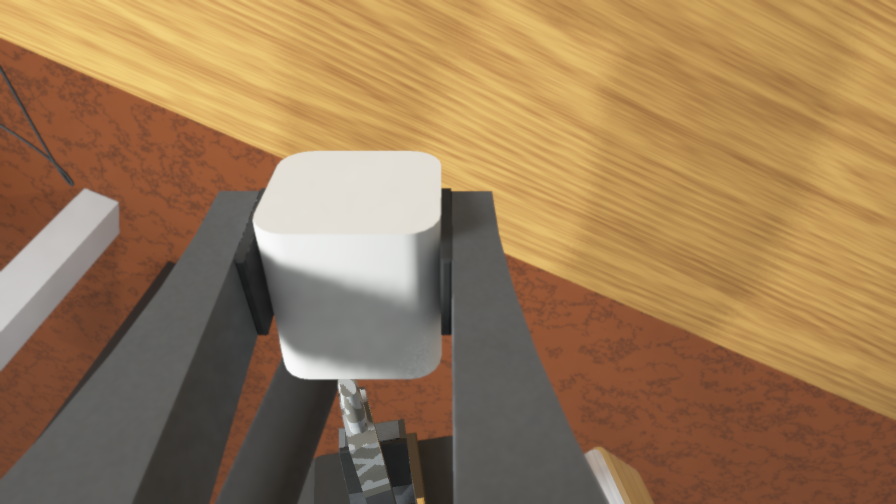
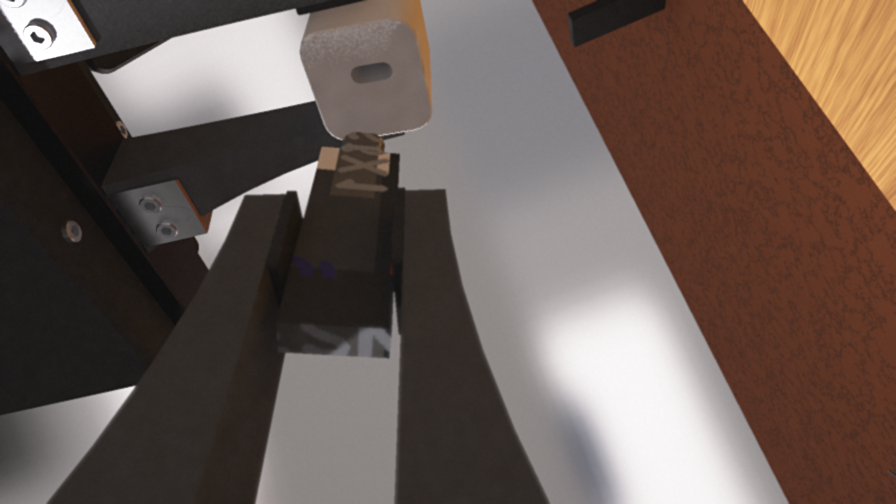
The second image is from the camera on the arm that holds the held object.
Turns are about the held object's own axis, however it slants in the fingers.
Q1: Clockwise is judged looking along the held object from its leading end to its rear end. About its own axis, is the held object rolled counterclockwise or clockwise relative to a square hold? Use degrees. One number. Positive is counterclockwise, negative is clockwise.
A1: +8
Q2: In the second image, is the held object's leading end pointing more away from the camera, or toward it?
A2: Away
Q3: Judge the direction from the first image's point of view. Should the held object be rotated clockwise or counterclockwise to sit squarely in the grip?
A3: Clockwise
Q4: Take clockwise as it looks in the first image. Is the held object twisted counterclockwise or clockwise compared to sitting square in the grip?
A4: Counterclockwise
